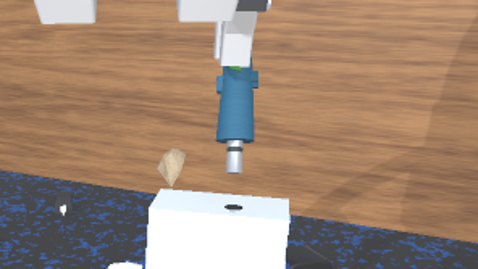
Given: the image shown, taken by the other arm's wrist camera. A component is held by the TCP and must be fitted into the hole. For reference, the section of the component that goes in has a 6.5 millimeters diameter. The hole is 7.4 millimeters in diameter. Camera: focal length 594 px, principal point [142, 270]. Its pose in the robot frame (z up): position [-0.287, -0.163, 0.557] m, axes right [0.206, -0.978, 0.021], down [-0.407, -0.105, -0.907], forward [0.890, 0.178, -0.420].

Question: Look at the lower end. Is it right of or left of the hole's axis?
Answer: Left

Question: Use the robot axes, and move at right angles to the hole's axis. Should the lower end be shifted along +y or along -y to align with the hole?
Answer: -y

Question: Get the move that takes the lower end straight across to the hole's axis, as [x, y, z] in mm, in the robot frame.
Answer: [2.4, -1.1, 0.0]

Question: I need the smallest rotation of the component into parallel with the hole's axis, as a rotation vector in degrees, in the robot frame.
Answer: [4, -20, 0]

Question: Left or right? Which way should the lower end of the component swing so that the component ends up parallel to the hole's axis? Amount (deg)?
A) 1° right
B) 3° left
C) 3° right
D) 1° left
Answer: B

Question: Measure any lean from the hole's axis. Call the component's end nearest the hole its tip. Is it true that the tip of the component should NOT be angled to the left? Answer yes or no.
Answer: no

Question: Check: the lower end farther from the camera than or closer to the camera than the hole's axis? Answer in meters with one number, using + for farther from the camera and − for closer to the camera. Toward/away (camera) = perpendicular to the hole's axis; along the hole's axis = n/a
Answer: -0.002

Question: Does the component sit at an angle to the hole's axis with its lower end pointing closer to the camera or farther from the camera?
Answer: Closer

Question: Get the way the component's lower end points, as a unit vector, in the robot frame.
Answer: [-0.34, -0.07, -0.94]
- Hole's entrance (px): [233, 207]
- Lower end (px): [233, 173]
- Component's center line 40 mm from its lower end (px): [237, 74]
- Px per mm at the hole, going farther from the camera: 0.7
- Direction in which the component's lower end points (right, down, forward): [-0.02, 1.00, 0.08]
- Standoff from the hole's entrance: 0.016 m
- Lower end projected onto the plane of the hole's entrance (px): [230, 208]
